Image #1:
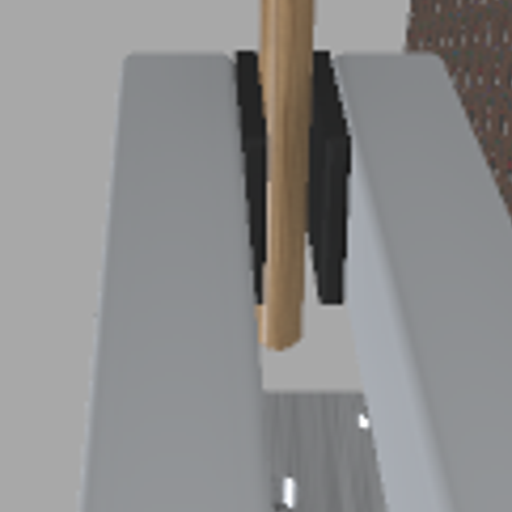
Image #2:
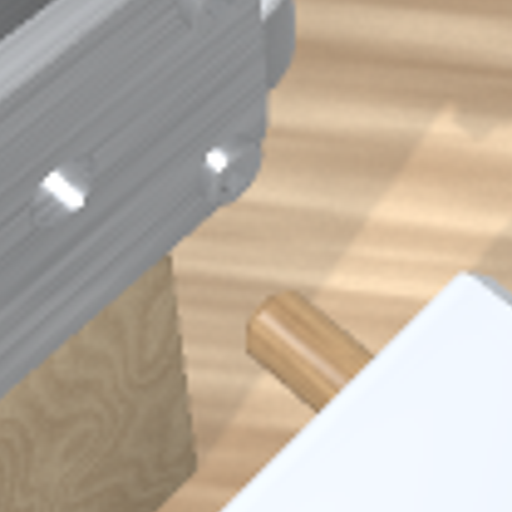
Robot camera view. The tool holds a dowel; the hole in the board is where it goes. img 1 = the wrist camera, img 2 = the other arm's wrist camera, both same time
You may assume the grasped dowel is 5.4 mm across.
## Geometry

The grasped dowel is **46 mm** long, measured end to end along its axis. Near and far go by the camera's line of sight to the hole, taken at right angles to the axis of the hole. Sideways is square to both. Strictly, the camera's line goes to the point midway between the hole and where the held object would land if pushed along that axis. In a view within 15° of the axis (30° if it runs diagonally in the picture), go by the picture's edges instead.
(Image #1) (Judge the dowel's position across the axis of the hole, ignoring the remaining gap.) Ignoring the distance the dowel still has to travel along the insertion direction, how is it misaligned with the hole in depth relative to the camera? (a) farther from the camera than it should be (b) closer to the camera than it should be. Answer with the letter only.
a
